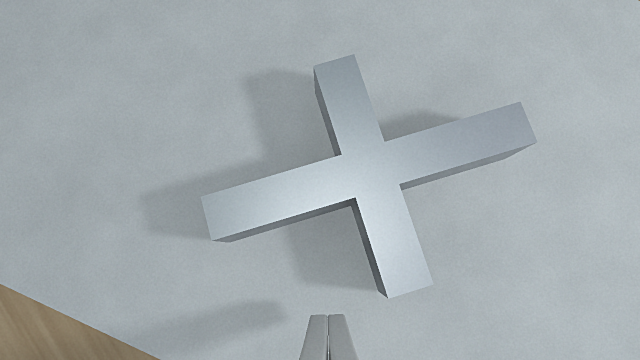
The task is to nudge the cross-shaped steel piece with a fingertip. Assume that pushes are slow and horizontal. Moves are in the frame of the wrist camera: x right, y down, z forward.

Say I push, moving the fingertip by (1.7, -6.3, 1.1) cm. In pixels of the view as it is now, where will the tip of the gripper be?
(366, 167)

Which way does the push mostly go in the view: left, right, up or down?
up

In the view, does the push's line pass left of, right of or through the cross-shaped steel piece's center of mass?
Through it

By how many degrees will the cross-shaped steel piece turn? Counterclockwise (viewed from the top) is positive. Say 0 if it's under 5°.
0
